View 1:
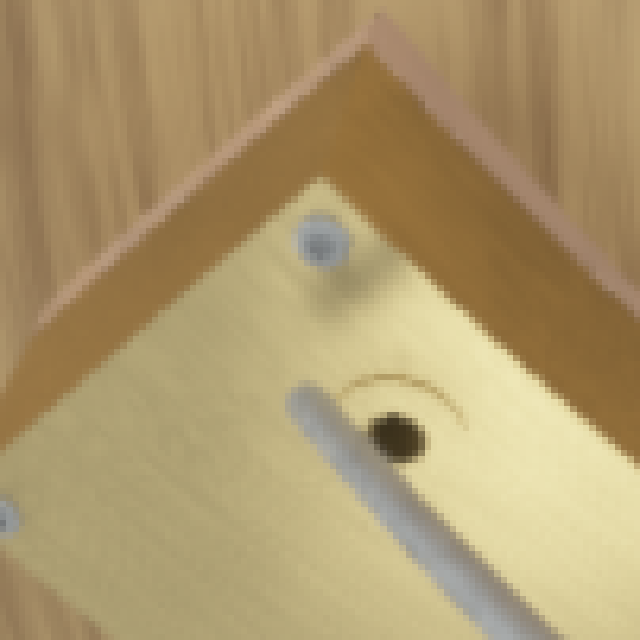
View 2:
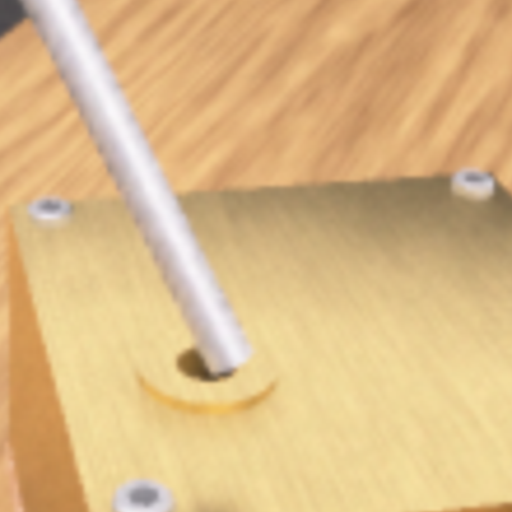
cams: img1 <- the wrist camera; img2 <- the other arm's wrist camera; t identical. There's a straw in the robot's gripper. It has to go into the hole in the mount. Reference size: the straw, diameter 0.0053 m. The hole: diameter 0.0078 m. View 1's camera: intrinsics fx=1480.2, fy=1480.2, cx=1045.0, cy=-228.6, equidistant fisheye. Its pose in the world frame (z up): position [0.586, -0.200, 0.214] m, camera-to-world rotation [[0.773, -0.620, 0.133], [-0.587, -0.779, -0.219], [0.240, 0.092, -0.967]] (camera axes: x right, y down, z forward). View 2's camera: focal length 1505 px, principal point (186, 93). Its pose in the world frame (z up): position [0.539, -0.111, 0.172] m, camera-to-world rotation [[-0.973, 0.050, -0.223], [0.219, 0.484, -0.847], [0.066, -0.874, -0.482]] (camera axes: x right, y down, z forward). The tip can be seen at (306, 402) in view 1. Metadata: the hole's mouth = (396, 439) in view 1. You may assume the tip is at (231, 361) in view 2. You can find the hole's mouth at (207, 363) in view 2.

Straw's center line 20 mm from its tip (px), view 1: (387, 494)
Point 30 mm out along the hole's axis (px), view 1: (379, 602)
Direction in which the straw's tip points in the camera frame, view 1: [-0.76, -0.15, 0.63]
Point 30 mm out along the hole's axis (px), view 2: (219, 138)
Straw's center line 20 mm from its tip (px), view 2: (150, 201)
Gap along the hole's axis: 9.5 mm
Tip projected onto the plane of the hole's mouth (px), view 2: (227, 433)
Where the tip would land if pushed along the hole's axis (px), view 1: (316, 357)
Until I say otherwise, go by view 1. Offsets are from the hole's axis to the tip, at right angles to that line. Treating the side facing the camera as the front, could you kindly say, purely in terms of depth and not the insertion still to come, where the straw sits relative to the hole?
In front of it
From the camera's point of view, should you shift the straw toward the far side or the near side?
The far side
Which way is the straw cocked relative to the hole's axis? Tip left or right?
Left
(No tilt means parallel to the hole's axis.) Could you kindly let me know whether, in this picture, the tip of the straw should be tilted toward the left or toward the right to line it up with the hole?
The tip should be tilted toward the right.
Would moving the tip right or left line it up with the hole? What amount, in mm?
11.1 mm right
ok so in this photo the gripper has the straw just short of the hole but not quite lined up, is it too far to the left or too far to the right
too far to the left
